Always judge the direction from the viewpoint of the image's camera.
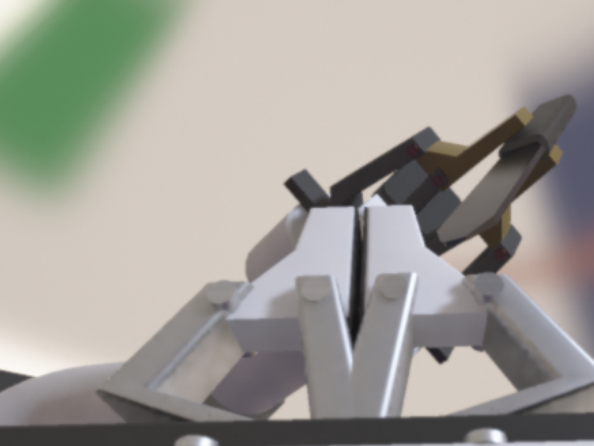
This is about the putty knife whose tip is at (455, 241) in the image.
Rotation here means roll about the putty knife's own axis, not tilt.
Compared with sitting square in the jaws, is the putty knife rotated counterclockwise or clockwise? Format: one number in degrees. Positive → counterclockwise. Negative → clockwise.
-19
